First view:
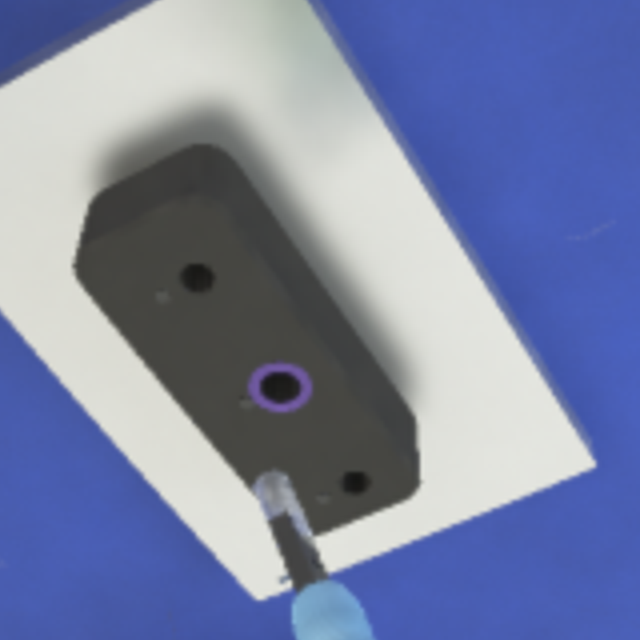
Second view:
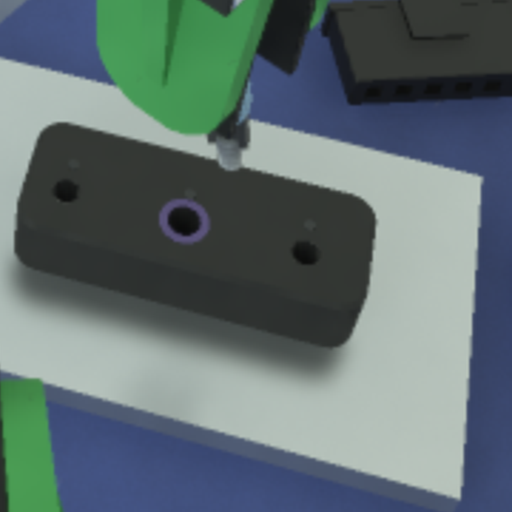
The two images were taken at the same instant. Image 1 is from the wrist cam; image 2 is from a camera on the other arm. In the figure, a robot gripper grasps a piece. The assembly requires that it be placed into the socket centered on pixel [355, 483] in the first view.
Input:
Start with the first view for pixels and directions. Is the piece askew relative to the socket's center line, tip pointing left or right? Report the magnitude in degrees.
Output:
Left, 17 deg
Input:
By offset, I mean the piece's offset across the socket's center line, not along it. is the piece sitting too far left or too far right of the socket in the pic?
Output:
too far left
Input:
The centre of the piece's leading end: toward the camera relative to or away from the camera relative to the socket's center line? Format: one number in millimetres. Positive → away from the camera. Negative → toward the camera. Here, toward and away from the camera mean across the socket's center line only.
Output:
-23
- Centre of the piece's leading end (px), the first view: (270, 483)
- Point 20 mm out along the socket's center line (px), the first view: (357, 586)
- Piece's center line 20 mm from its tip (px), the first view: (320, 601)
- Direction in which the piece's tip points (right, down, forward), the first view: [-0.35, -0.53, 0.77]
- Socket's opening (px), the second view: (66, 190)
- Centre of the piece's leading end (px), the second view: (231, 157)
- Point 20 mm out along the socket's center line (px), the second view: (74, 123)
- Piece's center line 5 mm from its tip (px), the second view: (229, 146)
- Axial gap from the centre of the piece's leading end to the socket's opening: 25 mm
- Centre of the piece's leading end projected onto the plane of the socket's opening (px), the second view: (210, 240)
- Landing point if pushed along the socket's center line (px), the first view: (276, 355)
